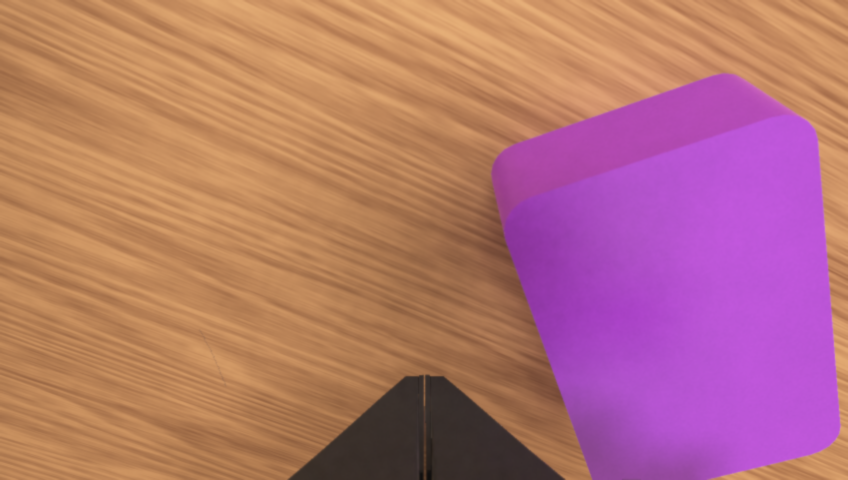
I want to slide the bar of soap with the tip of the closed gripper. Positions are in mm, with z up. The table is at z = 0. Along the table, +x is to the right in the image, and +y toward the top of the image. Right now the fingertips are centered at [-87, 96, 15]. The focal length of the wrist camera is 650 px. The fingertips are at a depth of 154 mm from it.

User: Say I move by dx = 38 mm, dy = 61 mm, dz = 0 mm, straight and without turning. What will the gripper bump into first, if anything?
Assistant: The bar of soap
